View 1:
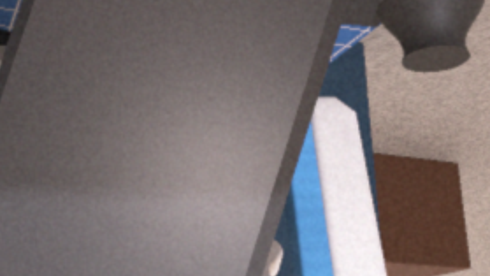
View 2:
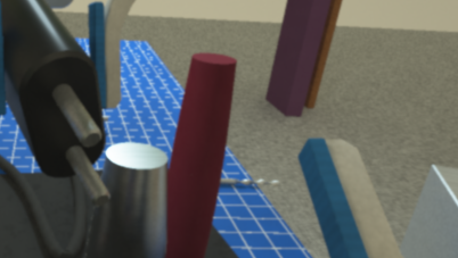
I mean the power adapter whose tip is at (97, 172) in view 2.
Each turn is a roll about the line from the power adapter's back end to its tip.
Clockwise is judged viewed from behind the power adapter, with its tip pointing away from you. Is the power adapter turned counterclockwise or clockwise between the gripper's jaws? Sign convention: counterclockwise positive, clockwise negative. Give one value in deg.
-18.2
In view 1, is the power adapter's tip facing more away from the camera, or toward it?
Away
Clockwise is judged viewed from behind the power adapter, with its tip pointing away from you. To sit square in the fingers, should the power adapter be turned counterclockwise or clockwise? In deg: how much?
Counterclockwise, 18.2°
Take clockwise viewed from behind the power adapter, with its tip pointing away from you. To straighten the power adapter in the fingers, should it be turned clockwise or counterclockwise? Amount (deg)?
Counterclockwise, 18.2°
